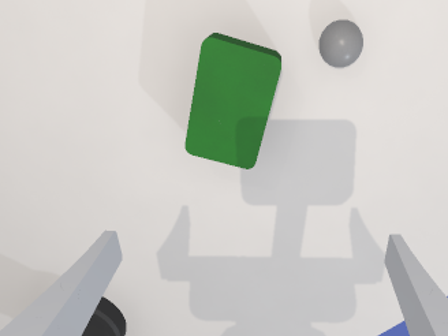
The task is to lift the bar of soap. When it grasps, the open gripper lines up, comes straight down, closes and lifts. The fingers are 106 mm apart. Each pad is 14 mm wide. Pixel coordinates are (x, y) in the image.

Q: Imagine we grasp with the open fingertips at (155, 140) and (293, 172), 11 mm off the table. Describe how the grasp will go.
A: It's held firmly, and lifts cleanly.
